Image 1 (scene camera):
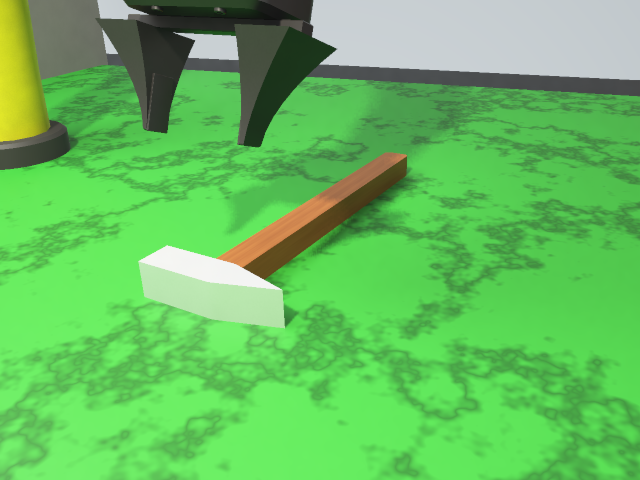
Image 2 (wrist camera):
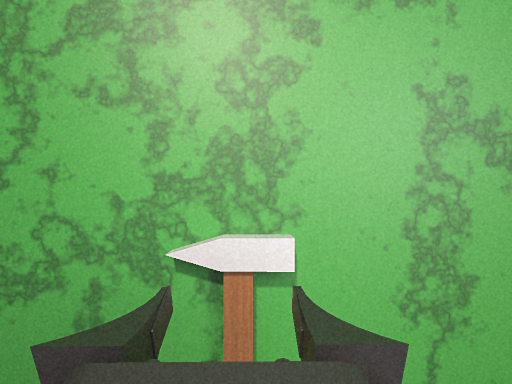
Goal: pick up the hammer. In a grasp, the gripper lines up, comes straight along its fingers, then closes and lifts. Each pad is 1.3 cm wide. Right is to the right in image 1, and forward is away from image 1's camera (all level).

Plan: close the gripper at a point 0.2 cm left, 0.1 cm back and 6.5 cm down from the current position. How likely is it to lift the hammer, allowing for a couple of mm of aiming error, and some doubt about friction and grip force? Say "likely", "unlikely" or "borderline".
unlikely
